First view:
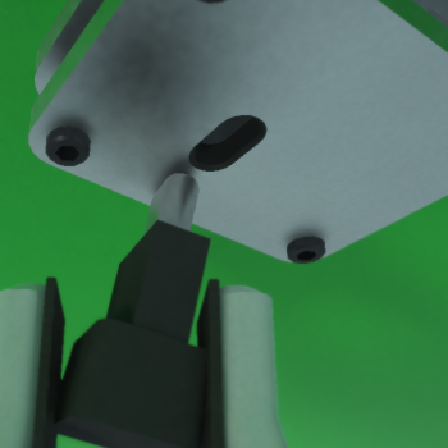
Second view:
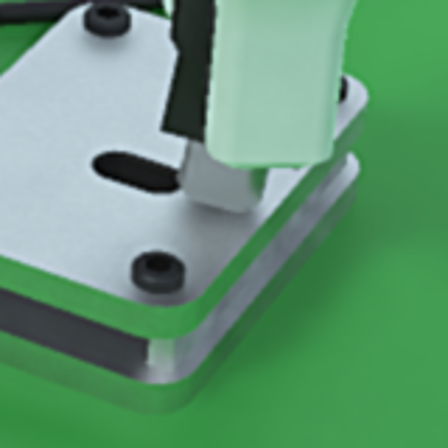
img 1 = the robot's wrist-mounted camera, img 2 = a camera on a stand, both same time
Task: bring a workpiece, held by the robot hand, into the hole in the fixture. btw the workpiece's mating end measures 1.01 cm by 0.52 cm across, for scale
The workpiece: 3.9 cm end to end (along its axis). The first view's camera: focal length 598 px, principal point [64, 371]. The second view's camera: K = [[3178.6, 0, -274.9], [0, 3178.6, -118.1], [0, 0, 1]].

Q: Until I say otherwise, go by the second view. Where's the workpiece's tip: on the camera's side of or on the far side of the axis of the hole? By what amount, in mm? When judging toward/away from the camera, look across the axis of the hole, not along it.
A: Camera's side, 4.2 mm
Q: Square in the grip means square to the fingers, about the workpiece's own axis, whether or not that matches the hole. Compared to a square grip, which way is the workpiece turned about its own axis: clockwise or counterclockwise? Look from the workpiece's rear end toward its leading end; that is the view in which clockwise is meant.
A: Clockwise
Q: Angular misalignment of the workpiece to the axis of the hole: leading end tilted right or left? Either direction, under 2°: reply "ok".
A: Left
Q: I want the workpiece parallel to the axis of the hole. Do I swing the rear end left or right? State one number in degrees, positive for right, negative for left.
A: -6
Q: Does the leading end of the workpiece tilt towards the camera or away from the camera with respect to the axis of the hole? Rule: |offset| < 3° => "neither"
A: Away
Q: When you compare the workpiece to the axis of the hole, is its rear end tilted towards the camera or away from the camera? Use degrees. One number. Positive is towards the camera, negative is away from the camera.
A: 10
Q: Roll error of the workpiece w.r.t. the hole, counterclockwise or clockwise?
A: Counterclockwise
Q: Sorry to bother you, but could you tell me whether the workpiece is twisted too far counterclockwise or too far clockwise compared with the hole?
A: Counterclockwise
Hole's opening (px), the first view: [226, 145]
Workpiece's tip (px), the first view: [176, 189]
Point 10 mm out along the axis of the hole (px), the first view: [228, 207]
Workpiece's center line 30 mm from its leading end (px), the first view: [131, 378]
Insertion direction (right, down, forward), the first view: [0.06, -0.94, 0.34]
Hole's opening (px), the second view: [138, 172]
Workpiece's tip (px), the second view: [218, 193]
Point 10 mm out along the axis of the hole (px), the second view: [144, 101]
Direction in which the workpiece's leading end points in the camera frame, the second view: [-0.08, 0.77, 0.63]
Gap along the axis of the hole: 0.9 mm
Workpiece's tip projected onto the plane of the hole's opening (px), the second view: [217, 200]
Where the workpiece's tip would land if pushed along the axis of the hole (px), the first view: [176, 184]
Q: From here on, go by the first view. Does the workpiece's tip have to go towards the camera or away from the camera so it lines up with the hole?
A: Towards
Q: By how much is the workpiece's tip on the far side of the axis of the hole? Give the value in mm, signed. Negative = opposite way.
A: 7.7
